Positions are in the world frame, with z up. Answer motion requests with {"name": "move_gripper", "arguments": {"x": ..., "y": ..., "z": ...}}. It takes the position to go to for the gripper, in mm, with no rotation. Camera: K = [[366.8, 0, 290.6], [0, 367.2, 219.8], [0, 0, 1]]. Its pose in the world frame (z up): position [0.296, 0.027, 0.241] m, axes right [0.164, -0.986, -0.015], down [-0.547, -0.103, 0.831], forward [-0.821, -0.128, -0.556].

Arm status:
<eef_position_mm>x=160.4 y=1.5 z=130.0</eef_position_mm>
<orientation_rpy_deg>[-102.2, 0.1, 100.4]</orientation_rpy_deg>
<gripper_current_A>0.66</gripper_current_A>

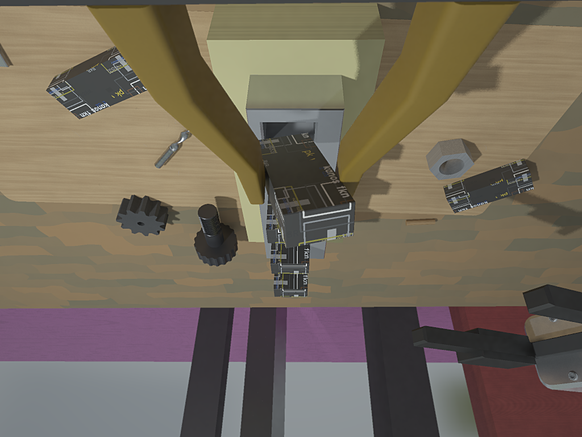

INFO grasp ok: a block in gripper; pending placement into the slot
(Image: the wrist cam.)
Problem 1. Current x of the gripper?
160.4
